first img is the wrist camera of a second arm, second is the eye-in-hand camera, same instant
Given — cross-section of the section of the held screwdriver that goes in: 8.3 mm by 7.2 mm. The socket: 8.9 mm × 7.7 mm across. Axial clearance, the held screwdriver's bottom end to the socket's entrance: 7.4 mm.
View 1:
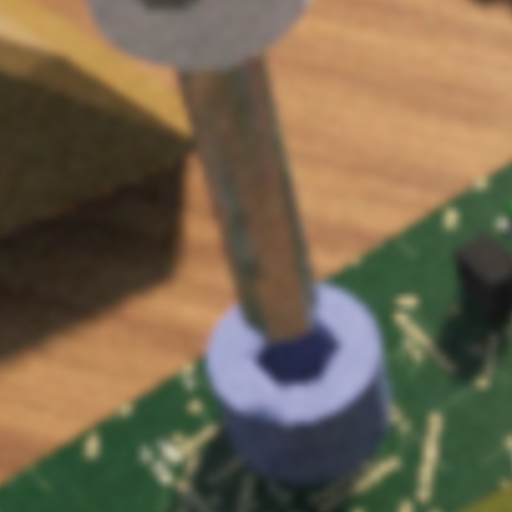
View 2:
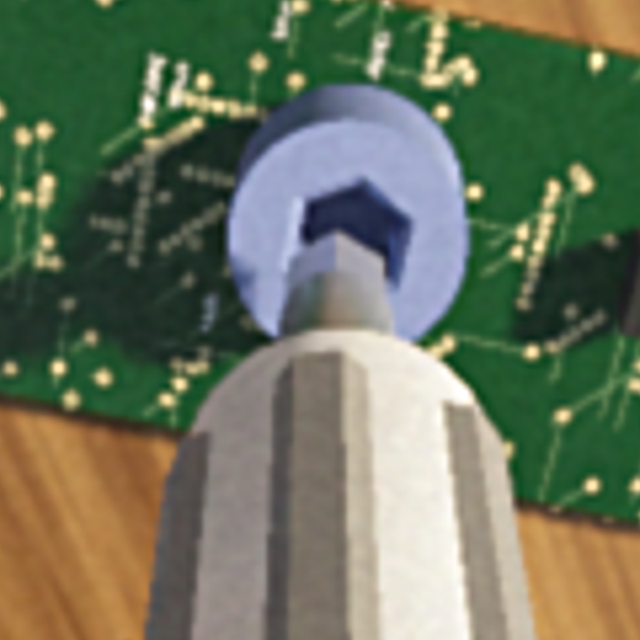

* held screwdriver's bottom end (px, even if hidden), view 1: (282, 315)
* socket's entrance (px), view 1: (293, 351)
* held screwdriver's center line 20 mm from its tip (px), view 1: (247, 171)
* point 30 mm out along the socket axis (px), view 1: (242, 143)
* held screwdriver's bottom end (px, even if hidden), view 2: (335, 285)
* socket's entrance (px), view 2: (347, 243)
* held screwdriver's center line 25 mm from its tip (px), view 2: (337, 396)
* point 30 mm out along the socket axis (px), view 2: (346, 376)
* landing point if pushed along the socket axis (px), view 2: (335, 255)
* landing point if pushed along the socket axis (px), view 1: (293, 361)

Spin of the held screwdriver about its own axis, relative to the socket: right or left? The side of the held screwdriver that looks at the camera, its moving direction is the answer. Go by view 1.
right

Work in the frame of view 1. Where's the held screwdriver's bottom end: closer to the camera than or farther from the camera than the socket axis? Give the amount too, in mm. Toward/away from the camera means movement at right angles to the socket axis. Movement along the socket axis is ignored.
1.3 mm closer

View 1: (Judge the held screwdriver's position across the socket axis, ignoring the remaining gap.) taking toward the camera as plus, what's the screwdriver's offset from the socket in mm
+1.3 mm

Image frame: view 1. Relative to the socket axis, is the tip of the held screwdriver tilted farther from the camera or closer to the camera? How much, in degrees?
1° closer
